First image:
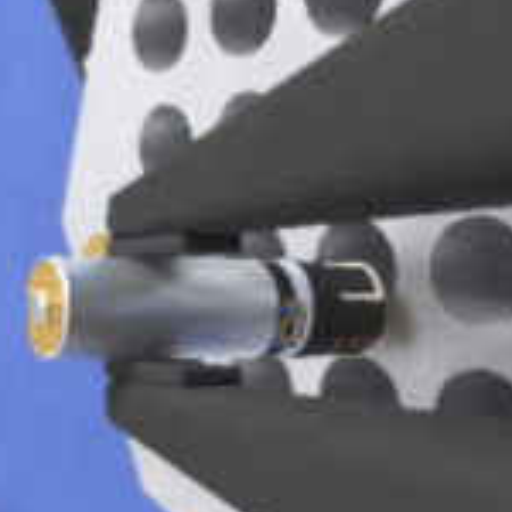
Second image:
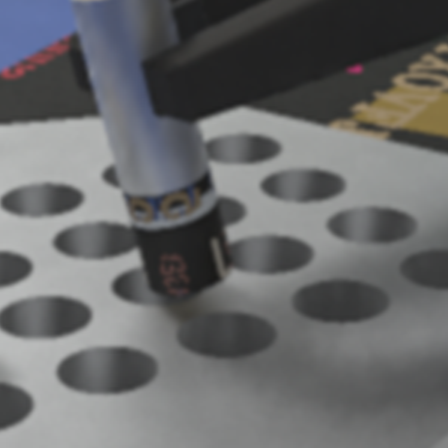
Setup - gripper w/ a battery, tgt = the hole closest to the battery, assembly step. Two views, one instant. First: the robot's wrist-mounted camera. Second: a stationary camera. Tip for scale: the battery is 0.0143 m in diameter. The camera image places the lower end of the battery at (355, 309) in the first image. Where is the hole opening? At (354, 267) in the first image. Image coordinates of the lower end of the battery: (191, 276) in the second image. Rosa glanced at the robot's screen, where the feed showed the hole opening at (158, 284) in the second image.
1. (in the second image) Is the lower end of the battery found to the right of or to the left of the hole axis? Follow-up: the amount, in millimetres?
5.3 mm right
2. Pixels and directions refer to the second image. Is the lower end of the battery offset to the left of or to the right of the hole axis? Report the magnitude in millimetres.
5.3 mm right
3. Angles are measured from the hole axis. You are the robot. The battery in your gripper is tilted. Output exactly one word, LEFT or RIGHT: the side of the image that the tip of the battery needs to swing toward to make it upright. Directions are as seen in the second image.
LEFT
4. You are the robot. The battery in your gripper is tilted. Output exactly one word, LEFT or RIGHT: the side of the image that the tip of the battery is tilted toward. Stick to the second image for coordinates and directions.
RIGHT
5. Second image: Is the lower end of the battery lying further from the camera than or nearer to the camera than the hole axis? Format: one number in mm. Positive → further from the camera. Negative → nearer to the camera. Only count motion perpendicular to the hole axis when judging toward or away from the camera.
-3.7
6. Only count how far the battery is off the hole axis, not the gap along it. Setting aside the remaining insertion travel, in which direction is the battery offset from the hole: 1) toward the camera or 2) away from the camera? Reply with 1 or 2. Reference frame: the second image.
1
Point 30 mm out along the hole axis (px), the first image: (200, 289)
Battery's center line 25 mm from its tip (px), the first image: (206, 308)
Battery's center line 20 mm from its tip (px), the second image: (161, 163)
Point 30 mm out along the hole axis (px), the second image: (153, 110)
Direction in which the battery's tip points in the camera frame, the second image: [0.27, 0.83, 0.49]
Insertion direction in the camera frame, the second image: [0.06, 0.85, 0.52]
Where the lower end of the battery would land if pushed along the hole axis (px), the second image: (191, 293)
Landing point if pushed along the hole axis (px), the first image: (370, 306)
